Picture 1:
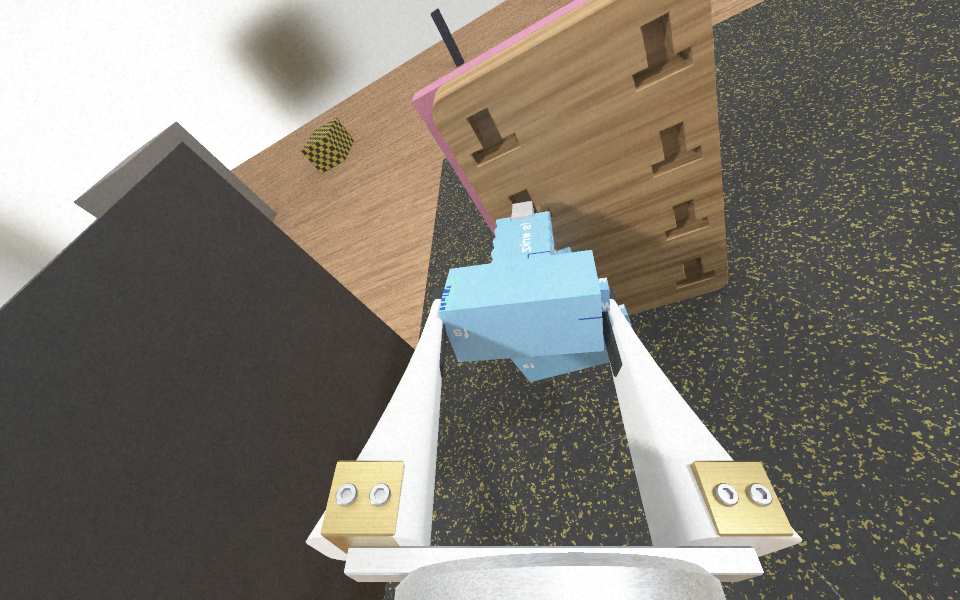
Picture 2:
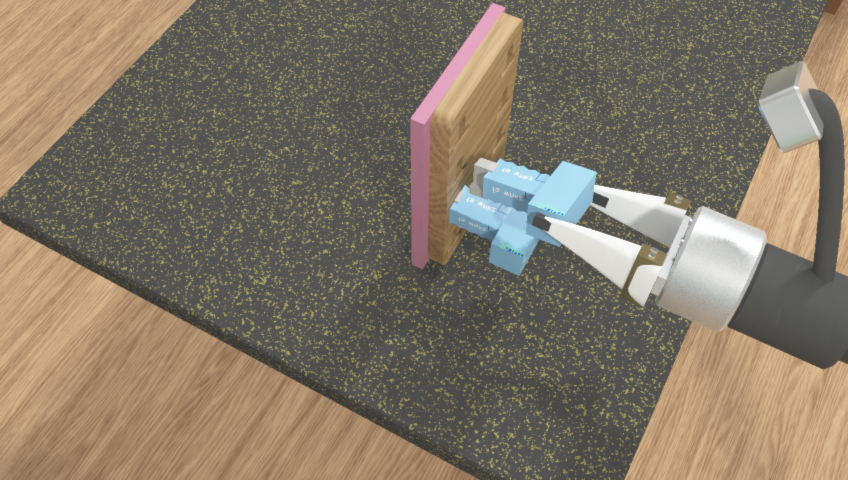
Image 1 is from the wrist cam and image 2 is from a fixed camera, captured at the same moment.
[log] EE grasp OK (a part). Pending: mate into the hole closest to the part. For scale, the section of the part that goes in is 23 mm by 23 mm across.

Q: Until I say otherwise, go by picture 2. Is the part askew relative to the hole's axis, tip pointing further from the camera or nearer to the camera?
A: further
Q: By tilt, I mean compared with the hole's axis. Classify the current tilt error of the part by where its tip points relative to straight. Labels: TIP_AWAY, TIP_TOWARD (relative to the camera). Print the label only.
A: TIP_AWAY
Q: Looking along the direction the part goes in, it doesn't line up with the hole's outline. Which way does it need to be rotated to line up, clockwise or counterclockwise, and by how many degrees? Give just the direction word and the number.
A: counterclockwise 13.3
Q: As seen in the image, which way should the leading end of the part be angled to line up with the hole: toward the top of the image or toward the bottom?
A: top
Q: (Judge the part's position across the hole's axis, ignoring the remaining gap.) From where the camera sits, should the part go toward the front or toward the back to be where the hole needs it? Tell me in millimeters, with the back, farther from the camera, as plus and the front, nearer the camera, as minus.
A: +2.6 mm
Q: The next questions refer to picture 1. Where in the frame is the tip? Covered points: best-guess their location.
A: (525, 220)
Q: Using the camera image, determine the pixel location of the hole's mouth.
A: (526, 209)
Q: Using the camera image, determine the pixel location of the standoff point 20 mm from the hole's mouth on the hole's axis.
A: (529, 232)
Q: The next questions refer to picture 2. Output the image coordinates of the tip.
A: (476, 173)
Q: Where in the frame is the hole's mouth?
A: (459, 168)
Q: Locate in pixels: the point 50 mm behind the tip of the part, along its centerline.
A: (536, 194)
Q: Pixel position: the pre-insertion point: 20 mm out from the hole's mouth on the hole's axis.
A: (483, 178)
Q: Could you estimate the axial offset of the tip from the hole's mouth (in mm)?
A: 14.2 mm
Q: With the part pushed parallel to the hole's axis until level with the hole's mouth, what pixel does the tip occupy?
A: (459, 165)
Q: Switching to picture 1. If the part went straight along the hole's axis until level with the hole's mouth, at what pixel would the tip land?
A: (523, 205)
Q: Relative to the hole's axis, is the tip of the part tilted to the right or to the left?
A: right
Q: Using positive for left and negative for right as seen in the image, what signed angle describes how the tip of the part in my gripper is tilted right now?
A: -4.6°
